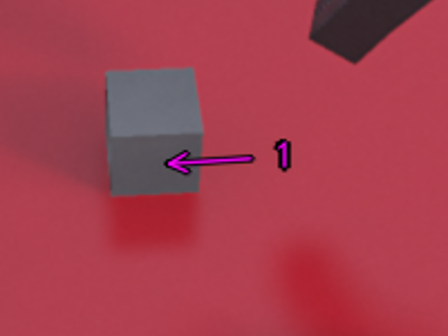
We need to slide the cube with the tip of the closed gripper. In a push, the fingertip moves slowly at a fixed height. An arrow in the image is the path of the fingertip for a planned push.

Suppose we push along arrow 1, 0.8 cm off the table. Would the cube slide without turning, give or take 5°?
No.
